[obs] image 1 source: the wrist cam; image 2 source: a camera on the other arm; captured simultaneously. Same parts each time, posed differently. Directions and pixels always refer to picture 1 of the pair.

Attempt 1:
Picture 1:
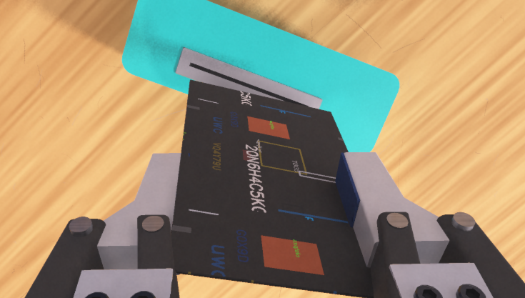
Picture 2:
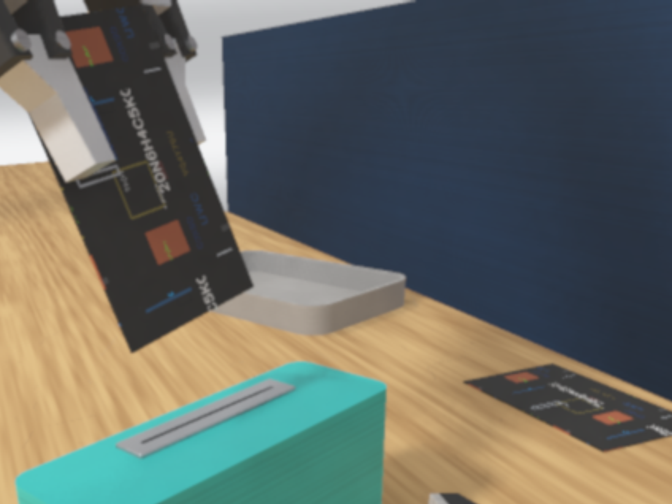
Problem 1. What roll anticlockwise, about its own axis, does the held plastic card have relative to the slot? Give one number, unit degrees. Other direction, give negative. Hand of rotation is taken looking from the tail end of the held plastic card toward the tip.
6
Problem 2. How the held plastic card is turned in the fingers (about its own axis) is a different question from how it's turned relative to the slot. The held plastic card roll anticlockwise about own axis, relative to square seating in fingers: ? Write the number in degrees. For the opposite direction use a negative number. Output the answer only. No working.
-14
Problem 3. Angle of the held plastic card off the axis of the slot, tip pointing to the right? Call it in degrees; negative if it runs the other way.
0
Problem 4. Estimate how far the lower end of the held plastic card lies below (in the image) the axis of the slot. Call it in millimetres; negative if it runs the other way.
1.8
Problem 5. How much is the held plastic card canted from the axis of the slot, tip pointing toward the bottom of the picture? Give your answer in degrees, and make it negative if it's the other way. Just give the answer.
-22

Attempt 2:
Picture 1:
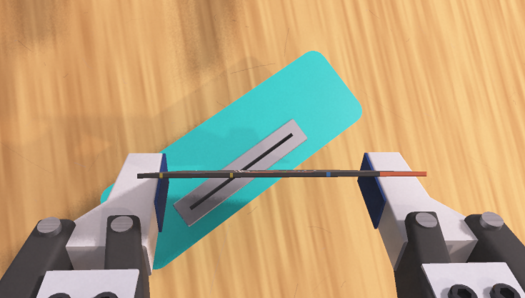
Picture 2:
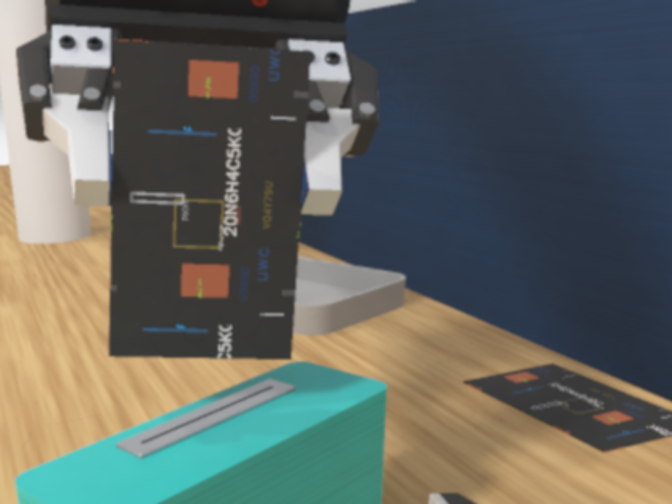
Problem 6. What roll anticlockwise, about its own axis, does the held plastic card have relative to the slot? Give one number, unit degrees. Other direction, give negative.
-36
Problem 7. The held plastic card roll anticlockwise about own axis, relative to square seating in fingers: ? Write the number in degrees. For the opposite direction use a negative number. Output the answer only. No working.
0
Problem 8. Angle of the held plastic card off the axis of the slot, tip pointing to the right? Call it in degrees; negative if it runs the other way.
6
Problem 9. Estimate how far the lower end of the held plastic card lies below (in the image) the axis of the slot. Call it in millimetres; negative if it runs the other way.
3.1
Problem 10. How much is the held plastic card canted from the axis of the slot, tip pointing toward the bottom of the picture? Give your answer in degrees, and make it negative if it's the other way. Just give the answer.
-10

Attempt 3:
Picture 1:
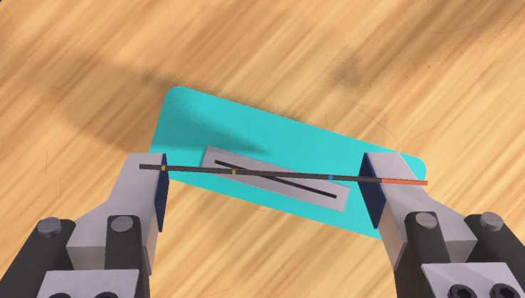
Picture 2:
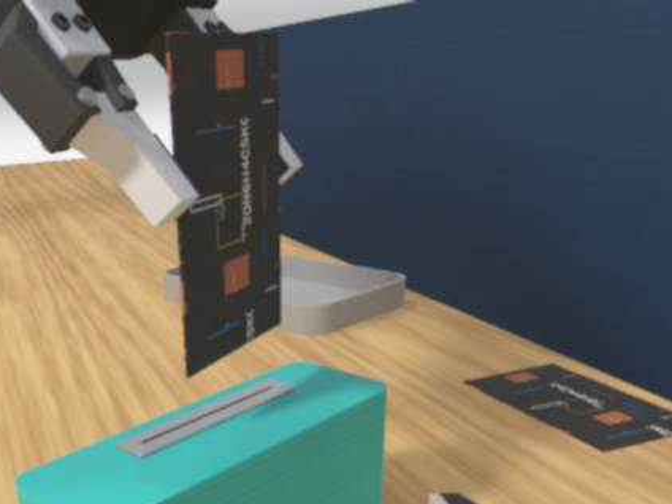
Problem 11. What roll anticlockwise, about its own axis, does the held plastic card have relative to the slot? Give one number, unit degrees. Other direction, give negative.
13
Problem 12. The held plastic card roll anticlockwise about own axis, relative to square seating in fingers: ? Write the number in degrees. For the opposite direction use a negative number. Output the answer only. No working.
-4
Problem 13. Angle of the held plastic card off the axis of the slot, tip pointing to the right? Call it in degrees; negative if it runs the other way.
0
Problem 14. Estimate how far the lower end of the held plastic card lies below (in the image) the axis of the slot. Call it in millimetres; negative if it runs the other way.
-3.6
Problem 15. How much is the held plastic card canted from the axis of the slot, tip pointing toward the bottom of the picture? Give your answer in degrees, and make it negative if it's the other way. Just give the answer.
0
